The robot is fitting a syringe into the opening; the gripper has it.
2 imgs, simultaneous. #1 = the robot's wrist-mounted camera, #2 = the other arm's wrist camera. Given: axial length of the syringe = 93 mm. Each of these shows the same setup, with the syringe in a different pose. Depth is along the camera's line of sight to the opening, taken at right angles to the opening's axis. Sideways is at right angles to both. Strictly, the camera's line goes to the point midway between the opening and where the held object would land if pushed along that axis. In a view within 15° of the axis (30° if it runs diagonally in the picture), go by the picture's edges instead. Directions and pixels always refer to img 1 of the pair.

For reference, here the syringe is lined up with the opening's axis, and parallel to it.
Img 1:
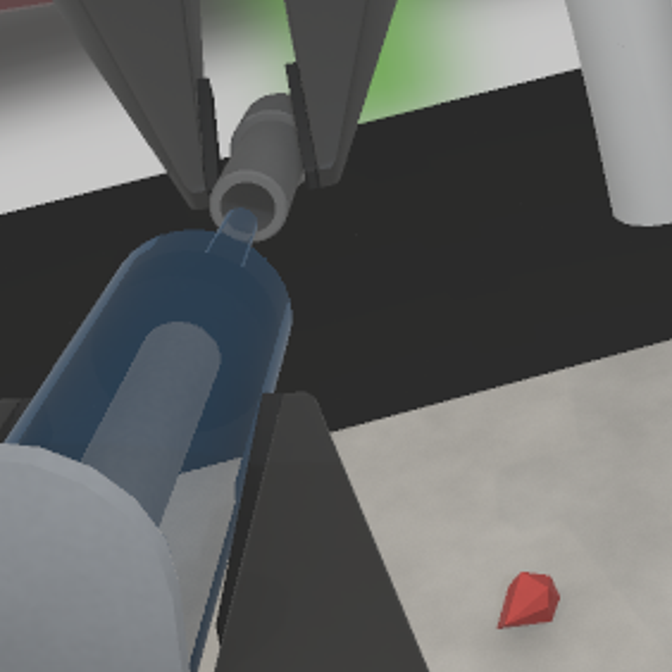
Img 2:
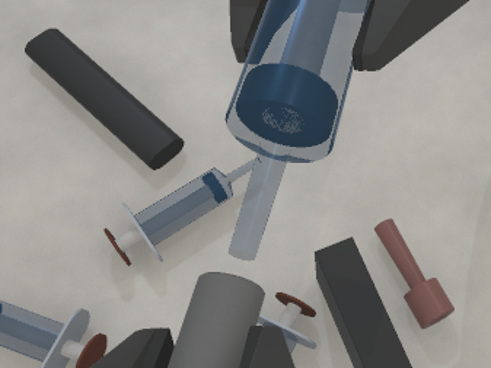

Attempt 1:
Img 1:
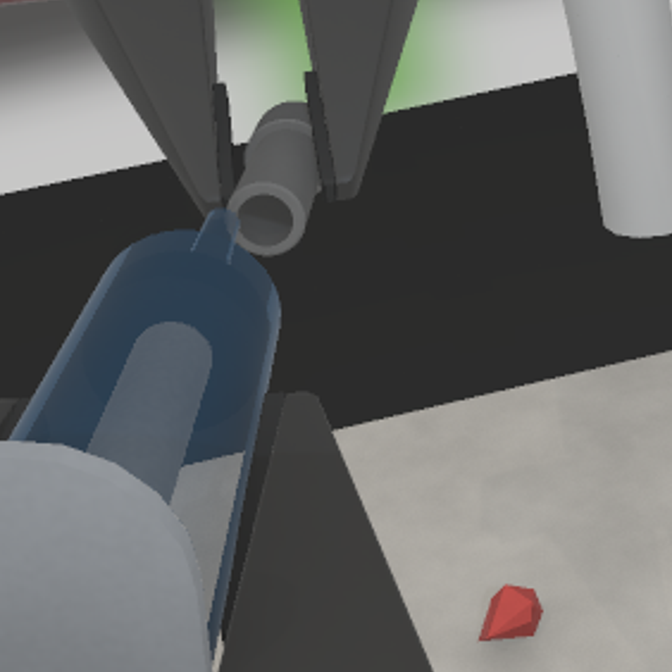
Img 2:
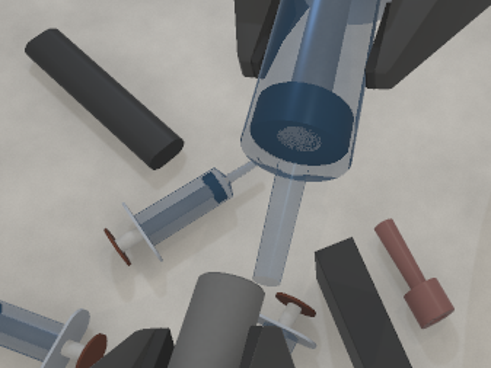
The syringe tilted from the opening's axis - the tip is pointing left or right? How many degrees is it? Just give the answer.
Left, 2.5°
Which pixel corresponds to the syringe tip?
(222, 223)
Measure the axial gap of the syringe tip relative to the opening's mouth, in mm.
1 mm

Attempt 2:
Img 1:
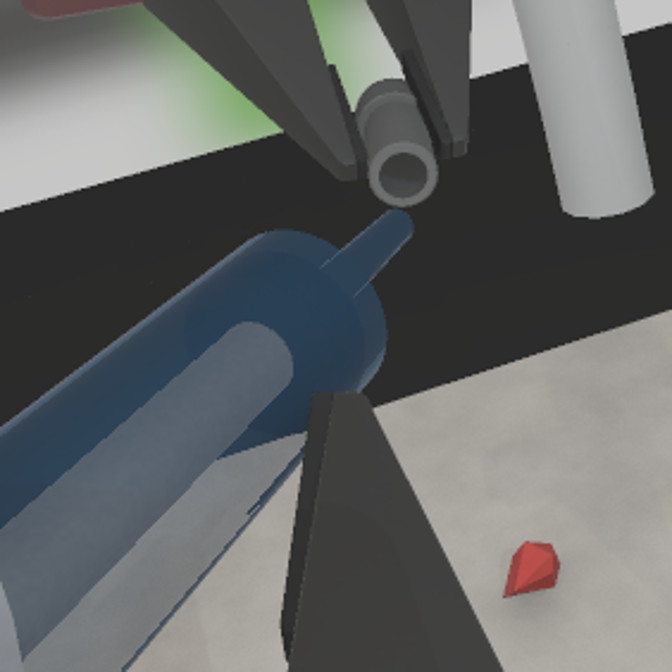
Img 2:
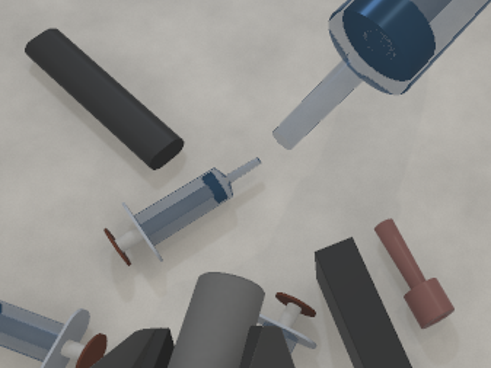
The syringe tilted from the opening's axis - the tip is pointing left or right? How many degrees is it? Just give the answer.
Right, 28.4°
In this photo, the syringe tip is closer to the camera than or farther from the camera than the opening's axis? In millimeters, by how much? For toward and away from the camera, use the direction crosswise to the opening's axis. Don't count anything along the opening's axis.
Closer, 3 mm
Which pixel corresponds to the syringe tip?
(398, 224)
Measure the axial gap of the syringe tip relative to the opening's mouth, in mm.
26 mm

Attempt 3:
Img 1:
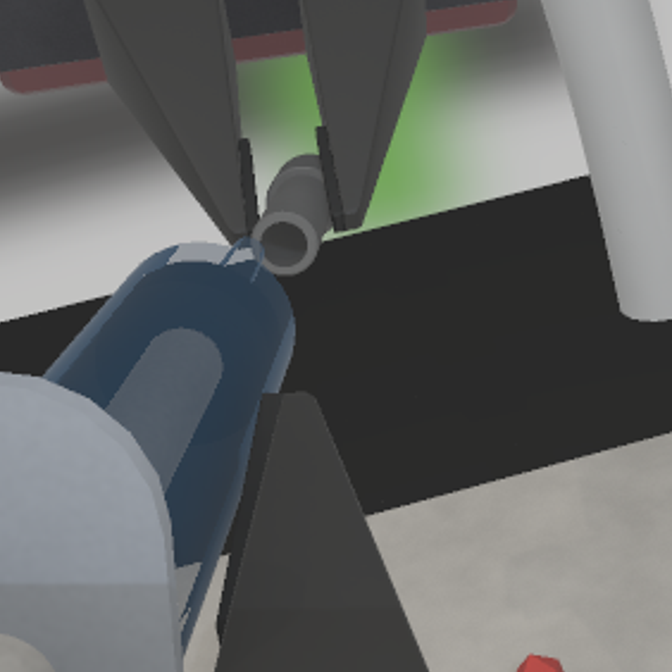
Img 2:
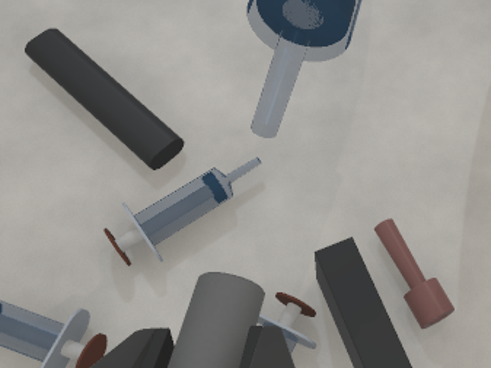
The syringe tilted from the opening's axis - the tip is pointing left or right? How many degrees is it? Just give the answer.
Right, 0.2°
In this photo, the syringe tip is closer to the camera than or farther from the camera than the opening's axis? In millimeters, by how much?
Closer, 6 mm
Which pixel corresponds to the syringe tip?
(248, 253)
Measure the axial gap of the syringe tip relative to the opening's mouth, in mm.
25 mm

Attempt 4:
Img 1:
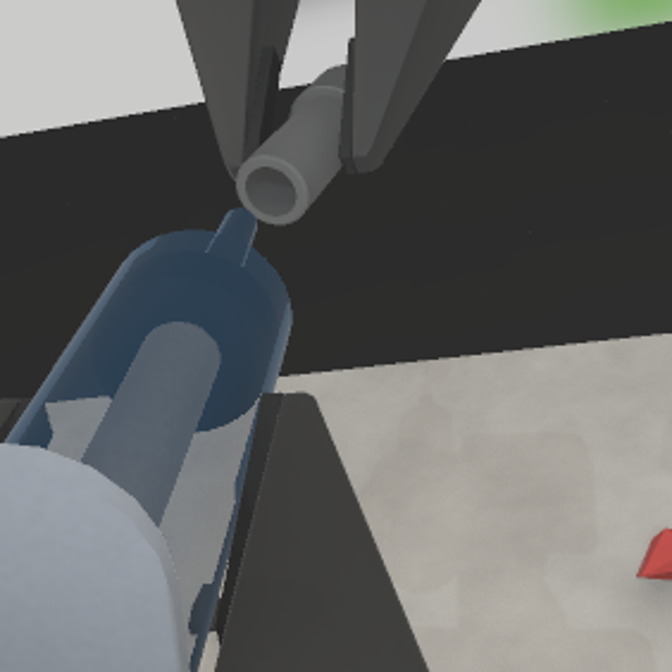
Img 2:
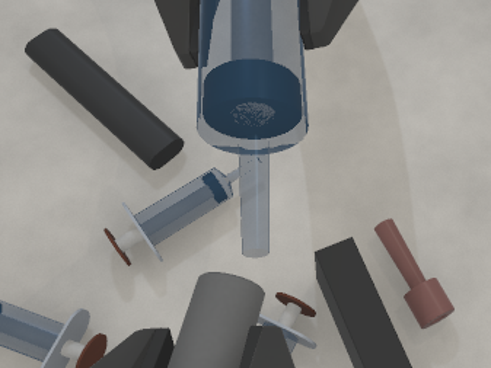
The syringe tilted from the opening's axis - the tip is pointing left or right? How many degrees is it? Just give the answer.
Left, 8.0°
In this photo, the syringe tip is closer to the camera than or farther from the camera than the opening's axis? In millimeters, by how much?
Farther, 2 mm
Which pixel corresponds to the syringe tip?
(241, 223)
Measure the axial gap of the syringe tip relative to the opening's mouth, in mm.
6 mm

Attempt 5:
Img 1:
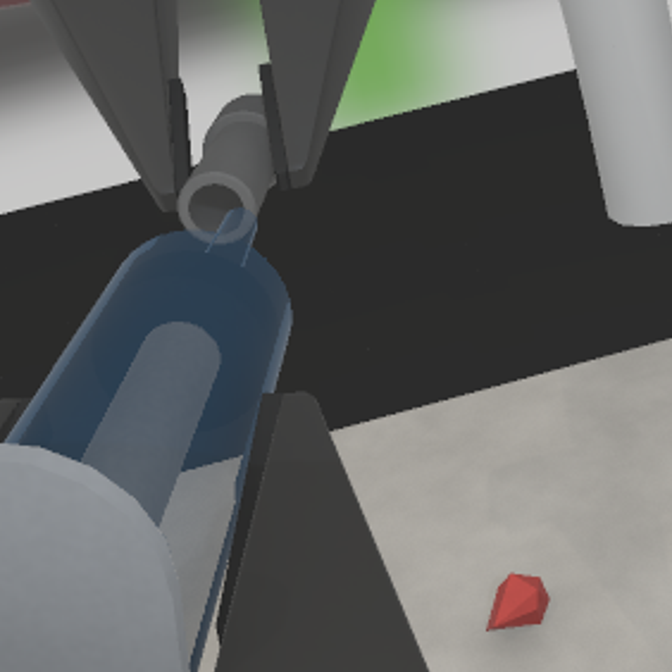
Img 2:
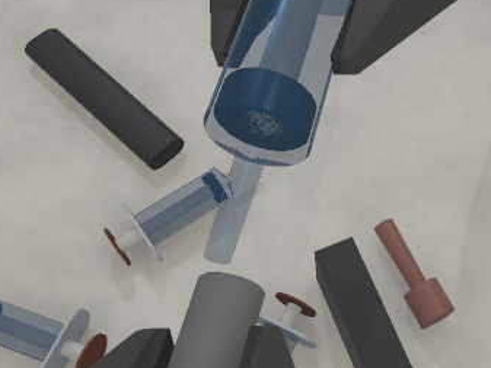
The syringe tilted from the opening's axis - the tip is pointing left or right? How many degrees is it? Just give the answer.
0.0°
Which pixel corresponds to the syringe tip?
(241, 223)
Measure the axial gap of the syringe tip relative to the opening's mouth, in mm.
4 mm
